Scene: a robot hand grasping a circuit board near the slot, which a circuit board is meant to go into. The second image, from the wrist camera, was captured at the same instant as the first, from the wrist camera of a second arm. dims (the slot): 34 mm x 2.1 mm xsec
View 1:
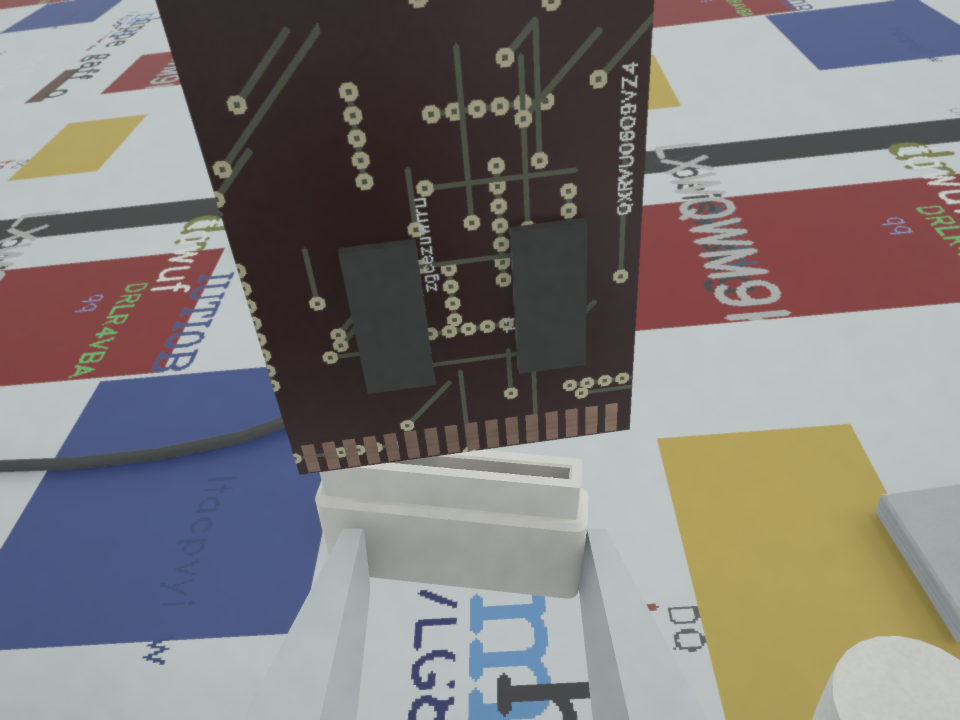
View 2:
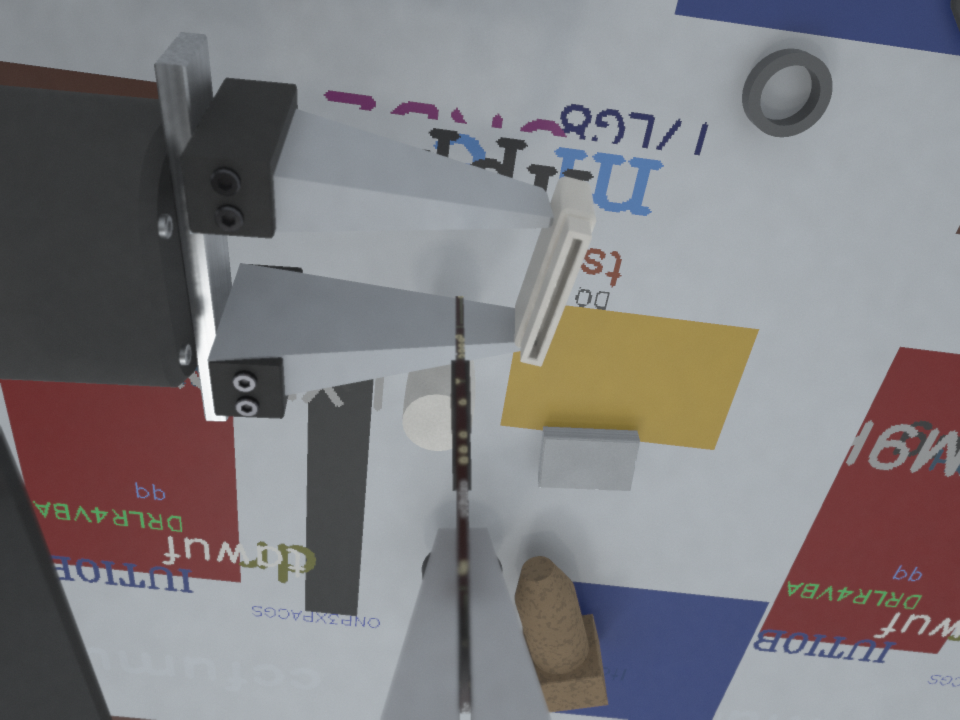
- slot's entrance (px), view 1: [449, 461]
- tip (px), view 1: [465, 448]
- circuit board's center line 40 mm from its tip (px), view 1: [416, 32]
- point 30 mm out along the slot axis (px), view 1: [440, 287]
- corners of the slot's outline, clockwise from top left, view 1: [335, 445], [570, 466], [569, 477], [331, 455]
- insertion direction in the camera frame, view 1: [0.01, 0.76, 0.65]
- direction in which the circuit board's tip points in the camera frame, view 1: [0.08, 0.80, 0.60]
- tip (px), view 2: [460, 366]
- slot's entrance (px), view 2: [554, 302]
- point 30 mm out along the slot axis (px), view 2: [559, 384]
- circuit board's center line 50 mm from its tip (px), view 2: [462, 550]
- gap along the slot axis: 24 mm
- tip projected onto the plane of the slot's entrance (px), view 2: [467, 303]
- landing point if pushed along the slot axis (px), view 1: [470, 583]
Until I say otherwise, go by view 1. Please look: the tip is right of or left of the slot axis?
right
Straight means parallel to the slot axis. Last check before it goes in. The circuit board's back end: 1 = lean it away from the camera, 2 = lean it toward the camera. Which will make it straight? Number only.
2
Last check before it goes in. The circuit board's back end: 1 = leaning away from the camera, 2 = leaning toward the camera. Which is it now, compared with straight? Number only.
1
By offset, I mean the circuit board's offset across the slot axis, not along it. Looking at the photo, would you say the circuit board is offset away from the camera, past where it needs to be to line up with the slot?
No
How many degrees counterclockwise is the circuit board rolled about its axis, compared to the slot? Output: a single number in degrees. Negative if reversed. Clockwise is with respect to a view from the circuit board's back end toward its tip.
14.3
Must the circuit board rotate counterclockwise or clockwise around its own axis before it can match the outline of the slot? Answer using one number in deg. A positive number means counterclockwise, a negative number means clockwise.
-14.3
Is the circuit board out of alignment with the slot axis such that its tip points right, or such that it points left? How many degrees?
right, 3.5°
